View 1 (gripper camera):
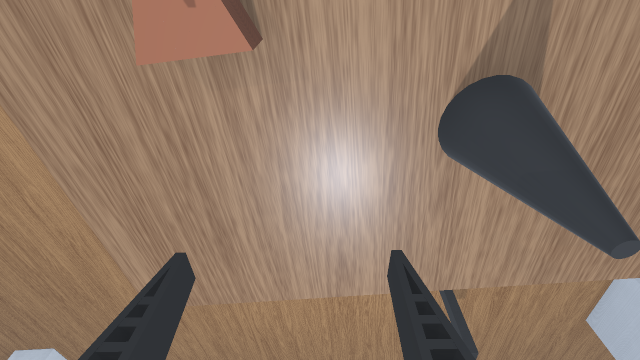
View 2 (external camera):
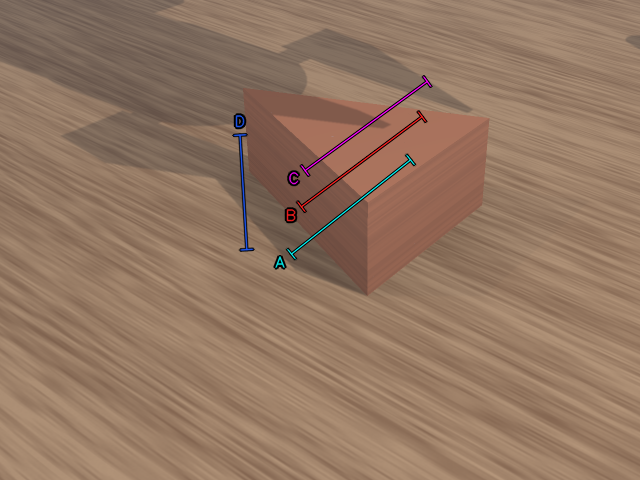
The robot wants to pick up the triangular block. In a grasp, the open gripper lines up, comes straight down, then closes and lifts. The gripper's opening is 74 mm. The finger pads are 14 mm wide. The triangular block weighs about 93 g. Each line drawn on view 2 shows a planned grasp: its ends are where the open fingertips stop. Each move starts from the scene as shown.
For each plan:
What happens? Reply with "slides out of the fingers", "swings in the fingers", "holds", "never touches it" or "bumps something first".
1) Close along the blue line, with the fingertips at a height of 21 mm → bumps something first
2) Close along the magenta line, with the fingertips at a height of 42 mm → never touches it
